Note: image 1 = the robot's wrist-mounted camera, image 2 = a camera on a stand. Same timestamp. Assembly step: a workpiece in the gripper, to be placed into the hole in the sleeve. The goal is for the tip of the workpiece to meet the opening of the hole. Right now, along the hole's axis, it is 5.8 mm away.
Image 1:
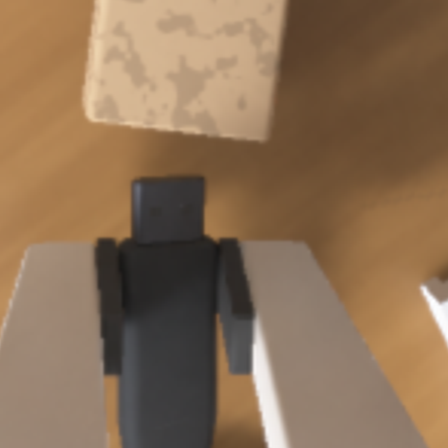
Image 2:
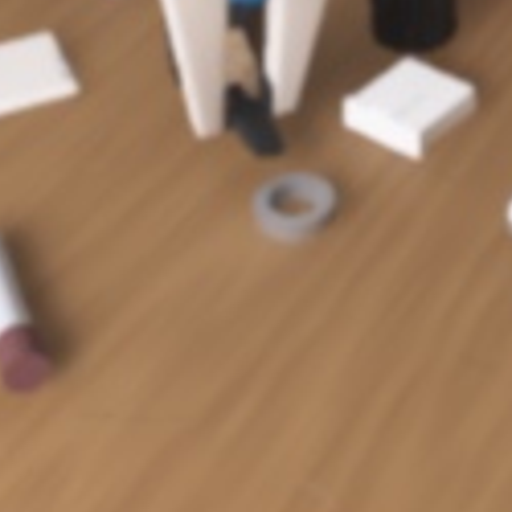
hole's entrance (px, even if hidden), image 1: (173, 120)
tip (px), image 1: (168, 177)
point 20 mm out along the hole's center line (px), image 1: (150, 296)
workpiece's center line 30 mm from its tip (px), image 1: (166, 443)
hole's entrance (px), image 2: (228, 88)
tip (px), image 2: (231, 90)
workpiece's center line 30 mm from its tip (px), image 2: (266, 145)
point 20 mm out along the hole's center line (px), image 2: (243, 125)
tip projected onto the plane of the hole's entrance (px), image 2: (227, 80)
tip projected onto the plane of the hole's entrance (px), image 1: (175, 125)
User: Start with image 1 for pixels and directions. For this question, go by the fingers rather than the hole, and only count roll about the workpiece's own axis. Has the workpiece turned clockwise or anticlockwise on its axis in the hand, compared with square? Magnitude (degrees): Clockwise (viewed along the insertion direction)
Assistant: clockwise, 14°
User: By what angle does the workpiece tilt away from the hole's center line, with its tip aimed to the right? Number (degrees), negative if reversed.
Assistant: -7
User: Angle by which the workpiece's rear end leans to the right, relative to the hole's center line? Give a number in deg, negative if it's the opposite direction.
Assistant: 7
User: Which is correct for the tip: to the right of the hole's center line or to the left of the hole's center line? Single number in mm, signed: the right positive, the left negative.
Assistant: 0.3
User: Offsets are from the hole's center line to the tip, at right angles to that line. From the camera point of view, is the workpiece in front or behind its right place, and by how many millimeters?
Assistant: In front, 3.2 mm
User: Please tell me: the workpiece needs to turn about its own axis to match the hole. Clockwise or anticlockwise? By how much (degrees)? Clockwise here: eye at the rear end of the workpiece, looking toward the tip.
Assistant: anticlockwise, 14°
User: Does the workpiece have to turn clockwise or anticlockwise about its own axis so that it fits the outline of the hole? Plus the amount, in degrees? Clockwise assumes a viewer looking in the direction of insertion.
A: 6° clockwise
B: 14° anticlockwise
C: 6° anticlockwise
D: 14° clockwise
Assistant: B
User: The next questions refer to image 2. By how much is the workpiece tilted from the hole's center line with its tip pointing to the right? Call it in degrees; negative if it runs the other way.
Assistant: -7
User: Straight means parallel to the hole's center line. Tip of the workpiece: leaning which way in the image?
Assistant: Left
